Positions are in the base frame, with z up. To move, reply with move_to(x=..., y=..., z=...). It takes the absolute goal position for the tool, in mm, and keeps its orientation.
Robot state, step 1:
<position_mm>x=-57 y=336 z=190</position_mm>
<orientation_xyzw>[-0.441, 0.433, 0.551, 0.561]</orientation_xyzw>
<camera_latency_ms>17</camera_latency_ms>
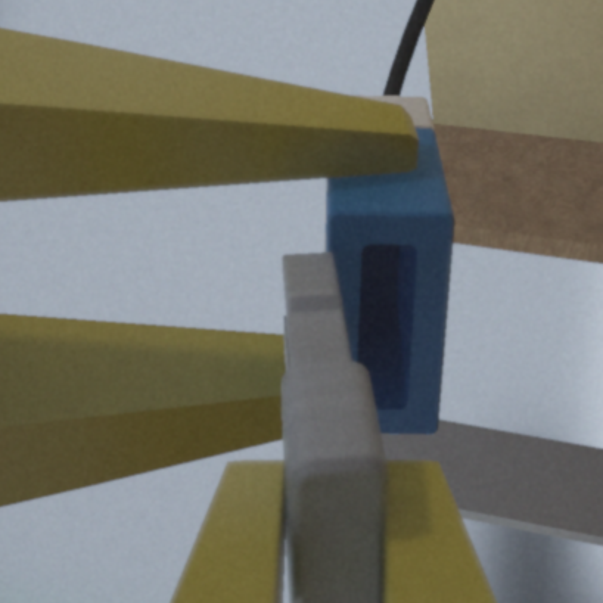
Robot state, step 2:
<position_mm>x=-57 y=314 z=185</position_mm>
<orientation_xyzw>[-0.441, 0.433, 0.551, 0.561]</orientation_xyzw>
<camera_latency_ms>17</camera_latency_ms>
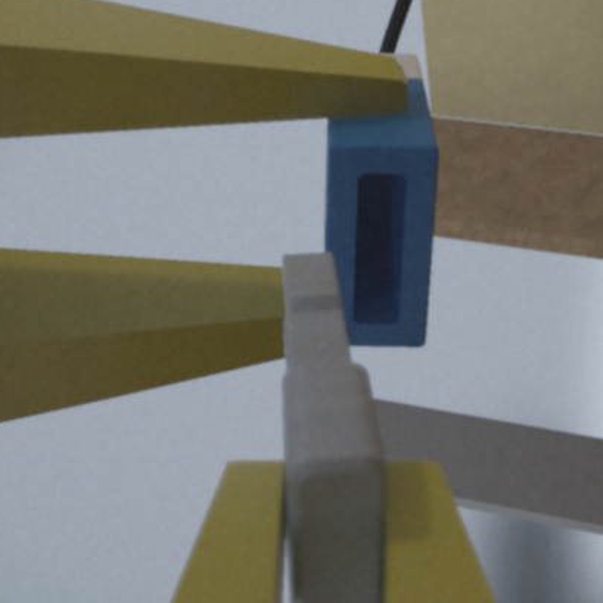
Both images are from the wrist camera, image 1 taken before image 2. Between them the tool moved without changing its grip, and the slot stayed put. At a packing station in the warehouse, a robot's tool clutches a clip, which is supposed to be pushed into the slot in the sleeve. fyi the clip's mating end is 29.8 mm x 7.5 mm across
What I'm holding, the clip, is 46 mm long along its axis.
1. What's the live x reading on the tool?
-57
